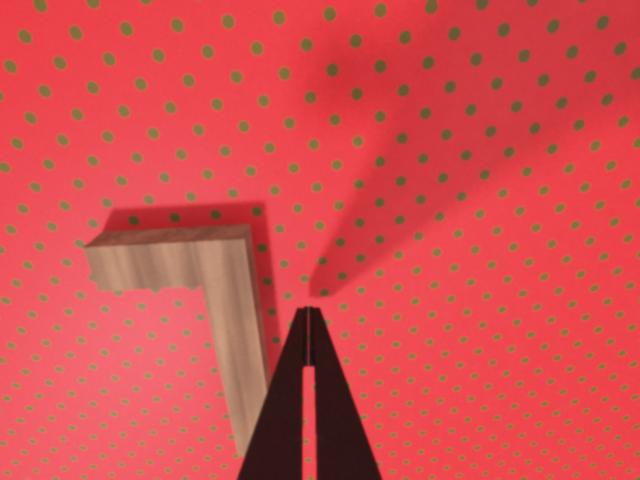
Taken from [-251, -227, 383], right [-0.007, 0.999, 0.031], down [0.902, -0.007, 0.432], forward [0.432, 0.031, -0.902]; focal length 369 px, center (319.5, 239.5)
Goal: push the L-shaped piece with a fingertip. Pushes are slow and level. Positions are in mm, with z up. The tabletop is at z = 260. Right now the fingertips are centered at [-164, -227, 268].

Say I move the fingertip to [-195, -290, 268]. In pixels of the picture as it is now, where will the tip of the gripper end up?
[124, 242]

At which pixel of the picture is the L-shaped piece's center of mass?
[222, 333]

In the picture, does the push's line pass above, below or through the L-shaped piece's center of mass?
Above it

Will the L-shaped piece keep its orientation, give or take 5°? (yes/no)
no

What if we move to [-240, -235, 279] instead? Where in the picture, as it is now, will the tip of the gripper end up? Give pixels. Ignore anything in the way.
[277, 107]

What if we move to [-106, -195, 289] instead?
[388, 463]
